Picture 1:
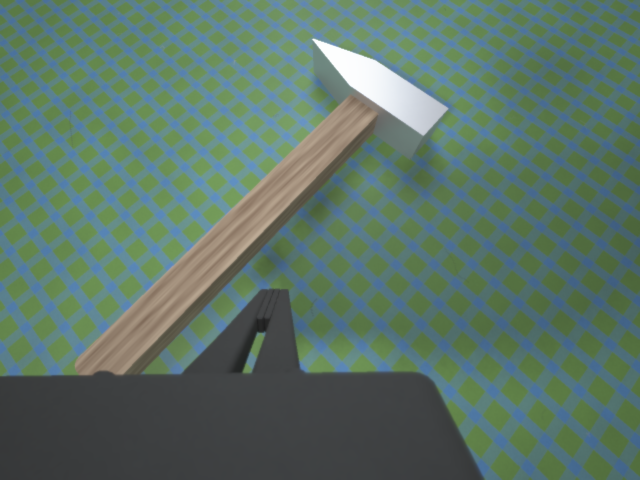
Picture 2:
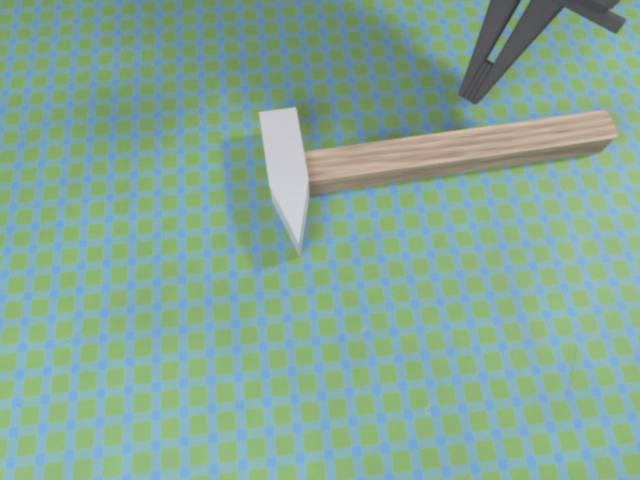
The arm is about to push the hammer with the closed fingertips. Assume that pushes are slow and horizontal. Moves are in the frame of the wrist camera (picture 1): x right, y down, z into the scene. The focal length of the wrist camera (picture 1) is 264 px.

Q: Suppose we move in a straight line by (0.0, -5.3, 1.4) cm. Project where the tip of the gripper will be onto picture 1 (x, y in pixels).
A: (279, 185)

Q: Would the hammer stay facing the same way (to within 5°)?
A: No.
